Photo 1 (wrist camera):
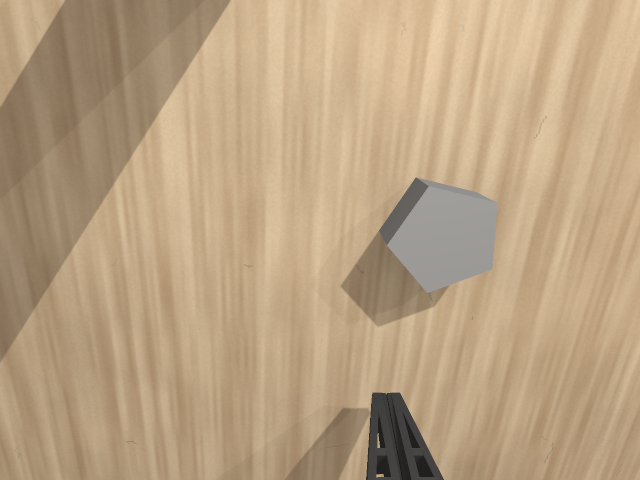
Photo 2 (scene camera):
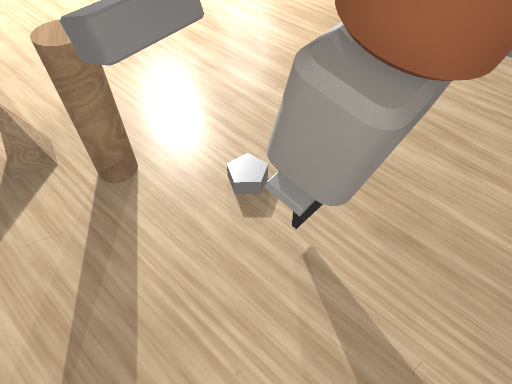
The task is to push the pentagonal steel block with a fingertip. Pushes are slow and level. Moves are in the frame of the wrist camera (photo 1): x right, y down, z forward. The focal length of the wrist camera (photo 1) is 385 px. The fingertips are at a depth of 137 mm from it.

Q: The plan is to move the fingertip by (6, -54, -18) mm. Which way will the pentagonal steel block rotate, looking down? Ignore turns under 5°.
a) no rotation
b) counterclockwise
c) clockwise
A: c

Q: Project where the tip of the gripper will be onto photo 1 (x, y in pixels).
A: (415, 244)

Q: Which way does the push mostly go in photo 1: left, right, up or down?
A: up

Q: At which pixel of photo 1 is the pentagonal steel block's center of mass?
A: (438, 233)
